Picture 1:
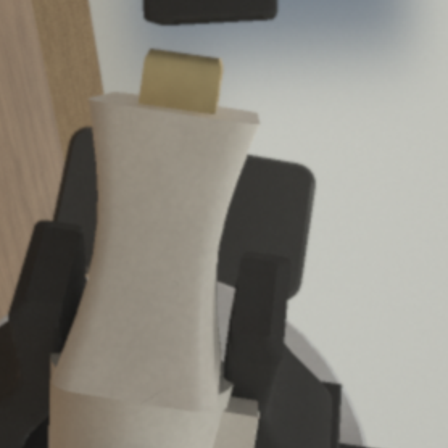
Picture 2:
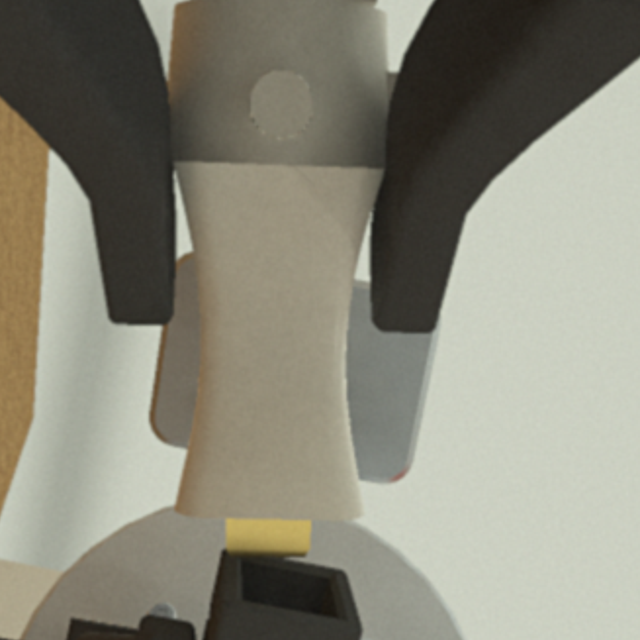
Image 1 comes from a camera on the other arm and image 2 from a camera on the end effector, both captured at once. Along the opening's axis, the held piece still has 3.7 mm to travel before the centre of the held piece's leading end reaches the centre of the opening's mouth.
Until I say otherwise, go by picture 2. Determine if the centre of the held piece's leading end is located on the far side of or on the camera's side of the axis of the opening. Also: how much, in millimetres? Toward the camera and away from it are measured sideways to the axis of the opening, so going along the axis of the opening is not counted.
Far side, 2 mm
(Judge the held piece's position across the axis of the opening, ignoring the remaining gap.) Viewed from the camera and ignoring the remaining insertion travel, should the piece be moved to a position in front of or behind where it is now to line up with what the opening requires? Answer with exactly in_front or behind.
in_front
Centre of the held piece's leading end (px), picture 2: (266, 540)
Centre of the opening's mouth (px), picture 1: (214, 20)
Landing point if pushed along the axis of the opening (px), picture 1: (185, 21)
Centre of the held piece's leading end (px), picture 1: (187, 53)
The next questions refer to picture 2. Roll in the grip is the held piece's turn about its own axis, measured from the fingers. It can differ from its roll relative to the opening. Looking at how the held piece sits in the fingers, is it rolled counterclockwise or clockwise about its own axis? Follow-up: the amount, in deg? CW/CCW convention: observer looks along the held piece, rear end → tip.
0°
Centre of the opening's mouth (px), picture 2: (289, 584)
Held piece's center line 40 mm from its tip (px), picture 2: (277, 144)
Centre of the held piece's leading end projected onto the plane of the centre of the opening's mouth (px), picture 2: (259, 572)
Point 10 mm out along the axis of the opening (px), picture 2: (310, 497)
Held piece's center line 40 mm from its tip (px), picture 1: (141, 378)
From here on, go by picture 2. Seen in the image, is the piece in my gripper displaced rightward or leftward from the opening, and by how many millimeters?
Leftward, 3 mm
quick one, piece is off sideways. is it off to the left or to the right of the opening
to the left
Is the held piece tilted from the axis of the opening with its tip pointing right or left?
Right
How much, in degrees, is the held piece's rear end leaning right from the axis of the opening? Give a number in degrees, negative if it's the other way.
-11
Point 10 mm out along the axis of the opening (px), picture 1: (218, 104)
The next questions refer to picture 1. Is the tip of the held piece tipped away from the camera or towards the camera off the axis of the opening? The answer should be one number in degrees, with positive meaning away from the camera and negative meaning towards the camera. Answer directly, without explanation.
0
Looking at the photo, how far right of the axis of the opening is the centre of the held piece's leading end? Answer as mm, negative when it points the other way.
-3
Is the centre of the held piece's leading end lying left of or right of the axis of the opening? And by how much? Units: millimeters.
Left, 3 mm
